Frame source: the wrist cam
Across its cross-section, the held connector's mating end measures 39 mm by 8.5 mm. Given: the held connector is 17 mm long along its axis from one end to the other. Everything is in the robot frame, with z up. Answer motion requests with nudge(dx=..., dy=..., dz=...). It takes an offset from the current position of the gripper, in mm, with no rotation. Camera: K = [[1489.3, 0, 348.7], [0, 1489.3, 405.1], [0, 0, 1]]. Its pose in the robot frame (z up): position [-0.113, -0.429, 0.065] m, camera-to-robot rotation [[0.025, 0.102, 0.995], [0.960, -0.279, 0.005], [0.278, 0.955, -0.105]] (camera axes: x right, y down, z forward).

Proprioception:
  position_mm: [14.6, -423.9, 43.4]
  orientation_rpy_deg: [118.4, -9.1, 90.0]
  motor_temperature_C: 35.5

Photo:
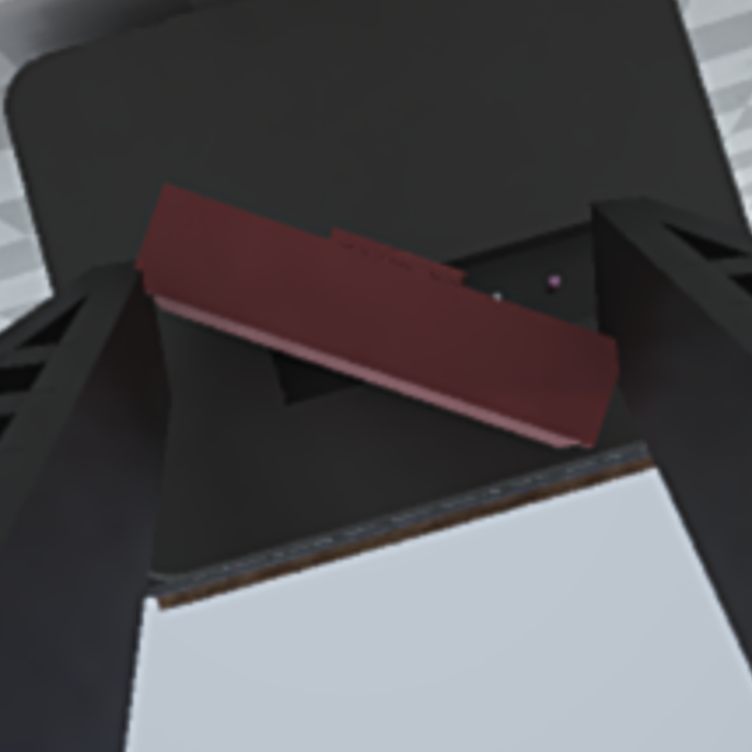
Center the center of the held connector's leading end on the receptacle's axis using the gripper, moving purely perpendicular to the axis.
nudge(dx=0.0, dy=9.7, dz=-1.4)

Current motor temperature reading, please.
35.5 C
